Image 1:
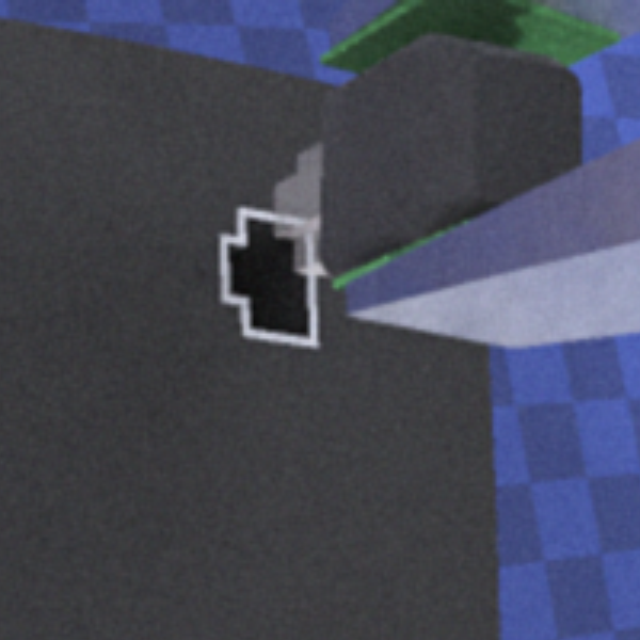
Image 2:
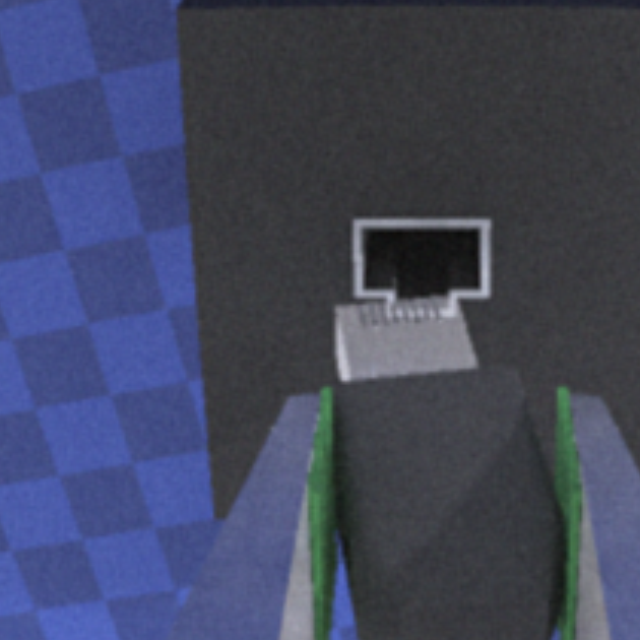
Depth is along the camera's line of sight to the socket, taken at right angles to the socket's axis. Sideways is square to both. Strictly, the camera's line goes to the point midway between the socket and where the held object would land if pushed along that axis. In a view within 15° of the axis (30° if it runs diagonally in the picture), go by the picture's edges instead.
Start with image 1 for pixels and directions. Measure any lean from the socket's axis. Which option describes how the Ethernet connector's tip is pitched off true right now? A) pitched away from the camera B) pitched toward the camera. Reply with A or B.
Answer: A
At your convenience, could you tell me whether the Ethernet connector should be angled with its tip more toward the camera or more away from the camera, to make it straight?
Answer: Toward
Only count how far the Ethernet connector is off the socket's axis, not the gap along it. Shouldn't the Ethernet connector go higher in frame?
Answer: No
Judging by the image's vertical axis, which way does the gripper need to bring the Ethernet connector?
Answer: Down
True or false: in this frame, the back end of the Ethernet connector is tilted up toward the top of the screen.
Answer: False
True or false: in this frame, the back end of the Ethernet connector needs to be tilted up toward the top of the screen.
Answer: True
